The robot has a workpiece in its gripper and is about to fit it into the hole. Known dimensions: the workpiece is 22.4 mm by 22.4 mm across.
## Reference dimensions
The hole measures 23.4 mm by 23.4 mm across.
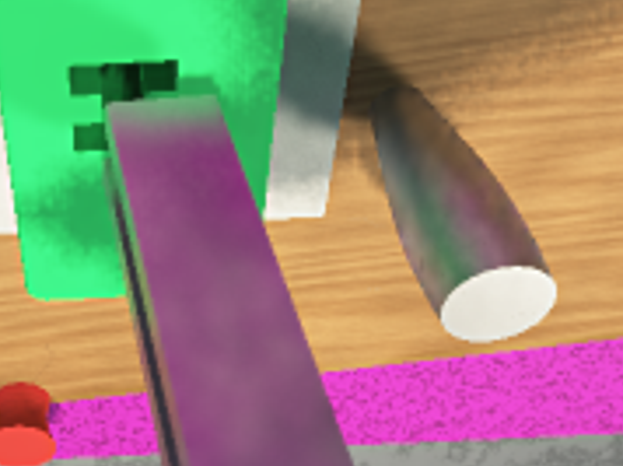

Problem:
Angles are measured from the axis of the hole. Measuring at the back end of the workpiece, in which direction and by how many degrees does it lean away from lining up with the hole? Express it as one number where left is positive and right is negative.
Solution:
-6°
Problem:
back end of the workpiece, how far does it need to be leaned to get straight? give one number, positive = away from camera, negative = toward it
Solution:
-6°
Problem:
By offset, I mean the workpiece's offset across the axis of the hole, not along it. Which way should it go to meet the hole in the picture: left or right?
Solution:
Left
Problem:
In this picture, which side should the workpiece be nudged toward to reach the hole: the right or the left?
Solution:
It should be nudged toward the left.
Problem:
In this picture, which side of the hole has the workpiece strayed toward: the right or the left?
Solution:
It has strayed toward the right.
